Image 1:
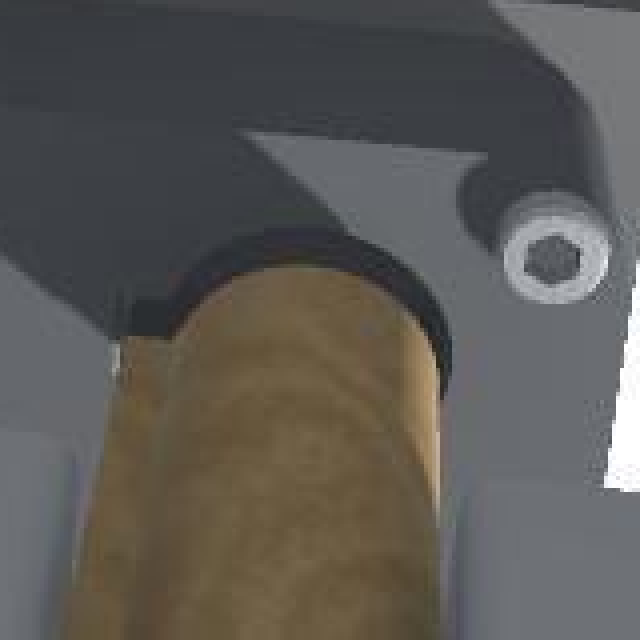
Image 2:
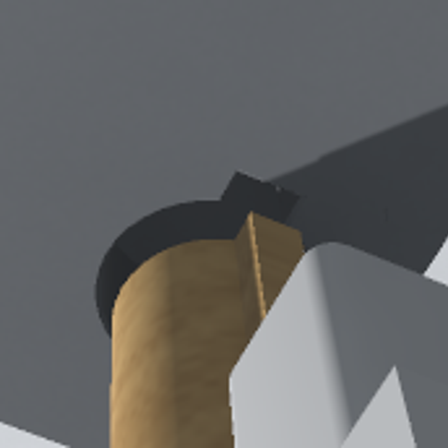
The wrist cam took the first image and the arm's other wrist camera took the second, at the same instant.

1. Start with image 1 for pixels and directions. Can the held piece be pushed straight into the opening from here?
Yes. It's lined up and straight, so push it straight in.
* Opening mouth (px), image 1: (304, 355)
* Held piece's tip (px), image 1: (302, 383)
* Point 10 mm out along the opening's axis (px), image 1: (295, 467)
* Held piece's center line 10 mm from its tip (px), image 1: (292, 500)
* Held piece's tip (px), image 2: (214, 324)
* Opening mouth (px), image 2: (206, 293)
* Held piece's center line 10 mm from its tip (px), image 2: (222, 423)
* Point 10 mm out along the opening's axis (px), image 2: (214, 386)
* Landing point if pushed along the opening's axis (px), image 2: (211, 295)
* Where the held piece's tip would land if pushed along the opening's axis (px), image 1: (305, 348)

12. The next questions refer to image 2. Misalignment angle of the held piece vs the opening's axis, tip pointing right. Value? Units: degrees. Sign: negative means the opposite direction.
-0.2
